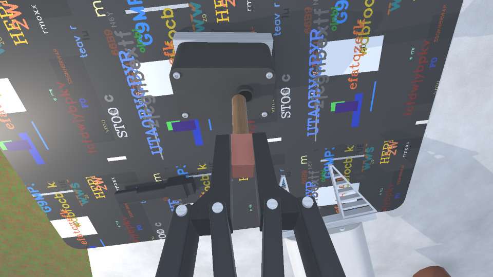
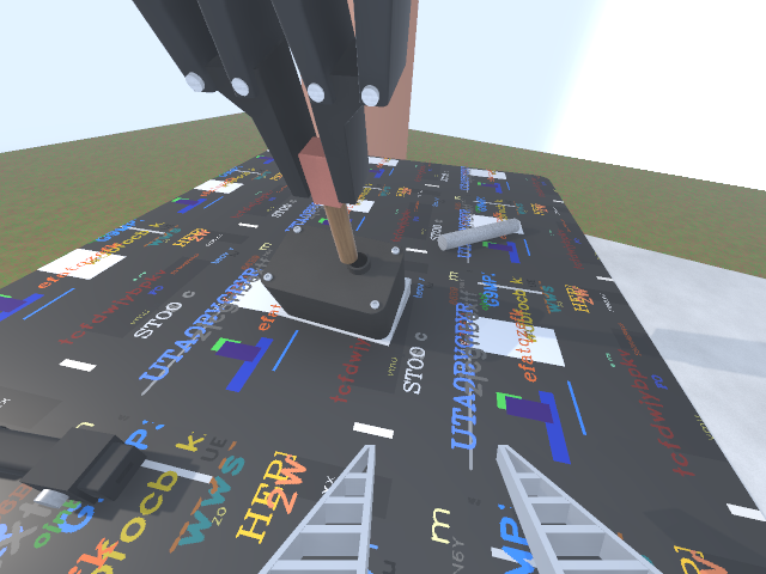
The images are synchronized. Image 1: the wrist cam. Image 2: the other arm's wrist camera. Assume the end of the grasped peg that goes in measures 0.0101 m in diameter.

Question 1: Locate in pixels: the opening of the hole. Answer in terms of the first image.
(244, 96)
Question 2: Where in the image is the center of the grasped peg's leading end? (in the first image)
(238, 100)
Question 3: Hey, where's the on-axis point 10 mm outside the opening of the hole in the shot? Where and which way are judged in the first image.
(245, 105)
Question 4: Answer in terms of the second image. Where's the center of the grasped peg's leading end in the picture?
(348, 256)
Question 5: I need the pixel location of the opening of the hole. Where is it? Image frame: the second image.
(357, 259)
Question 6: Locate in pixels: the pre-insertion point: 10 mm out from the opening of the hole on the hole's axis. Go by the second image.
(355, 248)
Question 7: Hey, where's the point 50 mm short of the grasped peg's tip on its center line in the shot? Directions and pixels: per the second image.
(328, 179)
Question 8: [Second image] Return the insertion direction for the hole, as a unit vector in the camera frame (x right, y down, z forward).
[0.05, 0.51, 0.86]
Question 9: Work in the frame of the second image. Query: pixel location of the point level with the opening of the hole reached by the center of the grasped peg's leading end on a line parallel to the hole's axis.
(349, 259)
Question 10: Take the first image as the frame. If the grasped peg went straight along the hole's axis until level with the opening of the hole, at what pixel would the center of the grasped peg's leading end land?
(238, 97)
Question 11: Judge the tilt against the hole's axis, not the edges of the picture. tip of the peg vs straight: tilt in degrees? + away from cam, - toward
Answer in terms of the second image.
-2°
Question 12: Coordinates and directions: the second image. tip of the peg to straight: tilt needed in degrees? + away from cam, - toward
+2°
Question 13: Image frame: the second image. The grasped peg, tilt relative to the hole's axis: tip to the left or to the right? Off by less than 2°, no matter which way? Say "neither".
neither
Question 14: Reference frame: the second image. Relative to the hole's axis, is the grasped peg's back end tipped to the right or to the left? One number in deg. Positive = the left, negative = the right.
-1
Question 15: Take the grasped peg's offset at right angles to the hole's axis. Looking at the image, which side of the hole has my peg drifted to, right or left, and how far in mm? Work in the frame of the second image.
Left, 4 mm
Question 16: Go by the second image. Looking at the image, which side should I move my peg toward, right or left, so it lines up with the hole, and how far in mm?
Right, 4 mm
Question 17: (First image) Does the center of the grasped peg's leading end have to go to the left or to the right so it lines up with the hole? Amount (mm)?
right, 5 mm
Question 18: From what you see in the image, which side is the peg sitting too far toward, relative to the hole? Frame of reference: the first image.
The left
